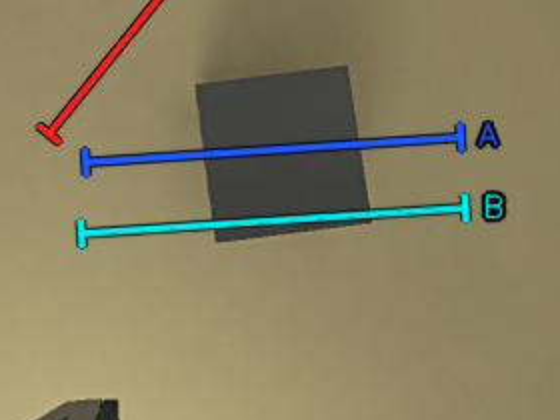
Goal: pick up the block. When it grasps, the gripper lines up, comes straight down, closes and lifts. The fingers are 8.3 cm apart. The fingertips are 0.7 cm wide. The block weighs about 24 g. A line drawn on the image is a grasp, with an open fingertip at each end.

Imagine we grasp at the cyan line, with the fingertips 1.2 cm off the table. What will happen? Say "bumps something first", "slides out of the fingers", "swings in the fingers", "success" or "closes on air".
success
